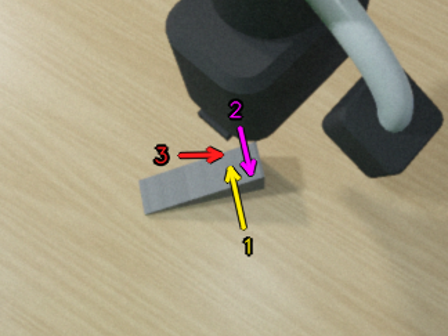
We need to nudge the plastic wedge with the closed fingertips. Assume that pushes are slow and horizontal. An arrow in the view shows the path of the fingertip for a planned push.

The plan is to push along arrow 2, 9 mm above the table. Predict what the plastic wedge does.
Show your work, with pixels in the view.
The push goes from (240, 128) to (250, 173).
In the view, it goes mostly down.
The center of mass is at (216, 177).
The push's line passes right of the center of mass.
Pushing down, right of the center of mass, turns it clockwise.
Answer: It slides, and turns clockwise by about 30° (seen from above).
